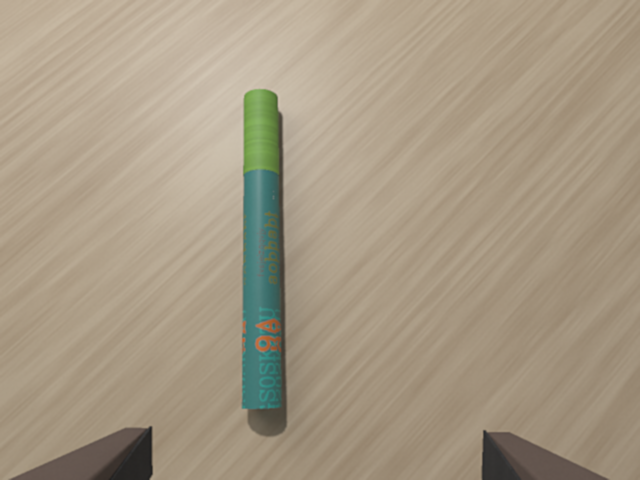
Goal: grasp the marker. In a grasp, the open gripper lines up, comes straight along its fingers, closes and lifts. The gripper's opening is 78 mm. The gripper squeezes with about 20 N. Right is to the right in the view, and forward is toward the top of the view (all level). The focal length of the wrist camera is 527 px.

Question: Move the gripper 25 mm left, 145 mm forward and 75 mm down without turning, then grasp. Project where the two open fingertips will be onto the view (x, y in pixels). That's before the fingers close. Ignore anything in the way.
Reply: (175, 84) and (349, 86)

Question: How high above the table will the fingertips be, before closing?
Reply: 22 mm

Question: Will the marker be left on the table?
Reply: Yes.
